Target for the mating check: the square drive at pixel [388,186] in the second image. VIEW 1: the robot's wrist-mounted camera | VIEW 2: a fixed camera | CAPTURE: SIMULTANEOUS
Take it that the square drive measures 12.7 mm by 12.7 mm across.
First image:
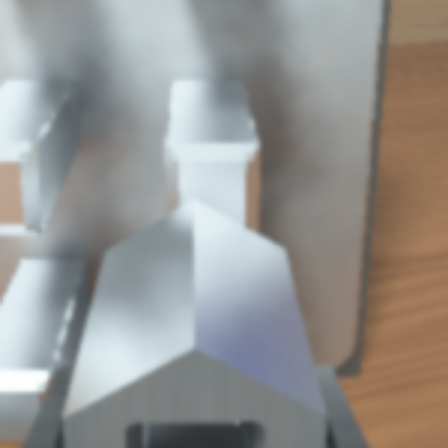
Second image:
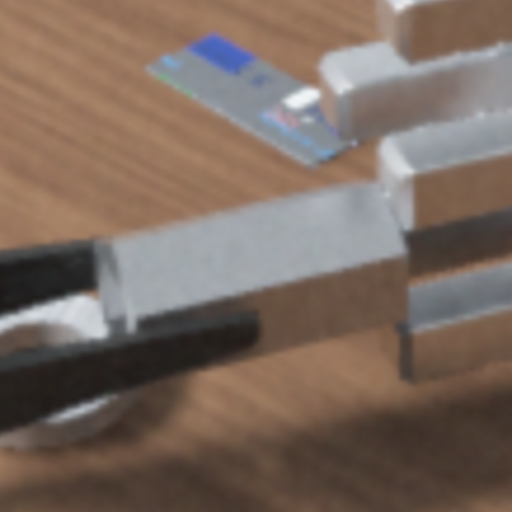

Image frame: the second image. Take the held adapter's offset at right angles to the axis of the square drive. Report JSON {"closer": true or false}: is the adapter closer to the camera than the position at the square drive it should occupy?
{"closer": false}
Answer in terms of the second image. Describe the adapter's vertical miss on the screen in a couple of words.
Too far down
